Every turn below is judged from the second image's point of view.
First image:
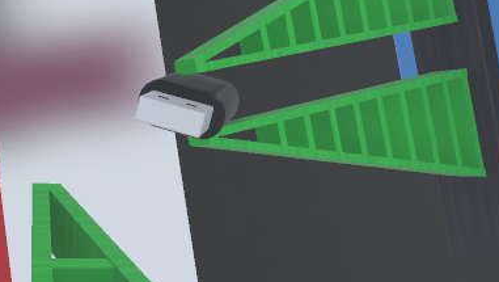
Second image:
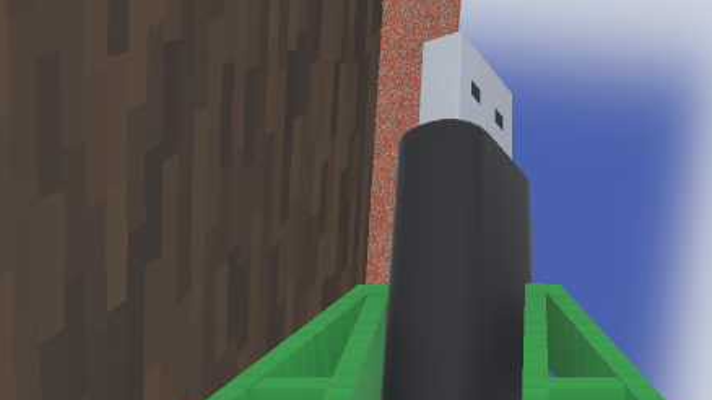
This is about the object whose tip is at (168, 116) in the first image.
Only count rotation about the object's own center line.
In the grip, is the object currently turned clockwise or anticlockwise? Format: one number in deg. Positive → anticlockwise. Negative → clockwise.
+24.8

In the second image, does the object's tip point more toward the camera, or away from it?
away
